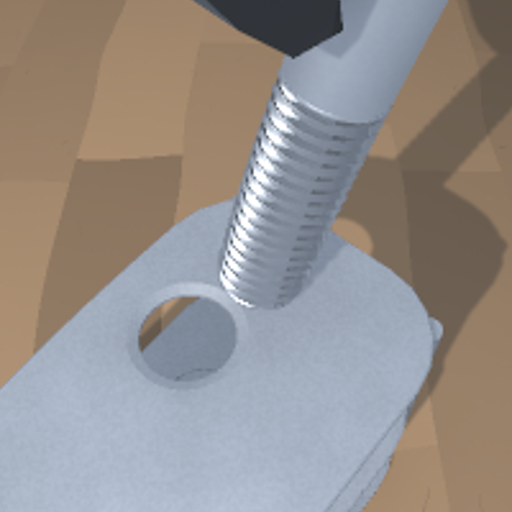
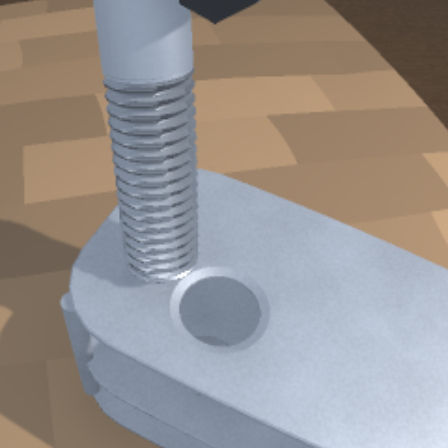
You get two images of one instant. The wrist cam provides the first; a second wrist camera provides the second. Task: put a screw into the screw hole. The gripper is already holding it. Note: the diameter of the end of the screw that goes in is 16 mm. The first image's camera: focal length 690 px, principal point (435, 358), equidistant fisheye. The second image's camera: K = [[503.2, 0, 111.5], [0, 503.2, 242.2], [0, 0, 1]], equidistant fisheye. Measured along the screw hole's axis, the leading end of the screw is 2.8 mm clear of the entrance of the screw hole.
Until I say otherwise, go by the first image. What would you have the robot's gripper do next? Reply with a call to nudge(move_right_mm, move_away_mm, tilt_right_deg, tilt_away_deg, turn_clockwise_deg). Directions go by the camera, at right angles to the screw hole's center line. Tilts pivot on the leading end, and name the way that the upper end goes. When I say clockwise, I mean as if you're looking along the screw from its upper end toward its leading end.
nudge(-13.6, -8.6, -13, 0, 0)
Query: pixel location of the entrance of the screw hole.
(186, 333)
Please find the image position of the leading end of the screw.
(259, 275)
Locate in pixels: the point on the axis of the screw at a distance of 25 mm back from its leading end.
(298, 176)
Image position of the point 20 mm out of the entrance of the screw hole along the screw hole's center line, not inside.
(173, 263)
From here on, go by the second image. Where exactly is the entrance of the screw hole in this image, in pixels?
(220, 307)
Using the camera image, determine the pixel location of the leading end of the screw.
(161, 260)
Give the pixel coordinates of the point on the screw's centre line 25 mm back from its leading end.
(154, 158)
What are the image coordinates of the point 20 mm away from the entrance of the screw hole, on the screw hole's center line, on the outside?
(234, 249)
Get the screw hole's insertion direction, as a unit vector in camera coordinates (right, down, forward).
[0.05, 0.62, 0.78]
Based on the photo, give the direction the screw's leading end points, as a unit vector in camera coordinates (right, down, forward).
[0.11, 0.78, 0.62]
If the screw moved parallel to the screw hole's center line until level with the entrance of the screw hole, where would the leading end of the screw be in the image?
(161, 267)
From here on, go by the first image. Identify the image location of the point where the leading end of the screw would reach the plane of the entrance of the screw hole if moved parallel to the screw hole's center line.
(259, 284)
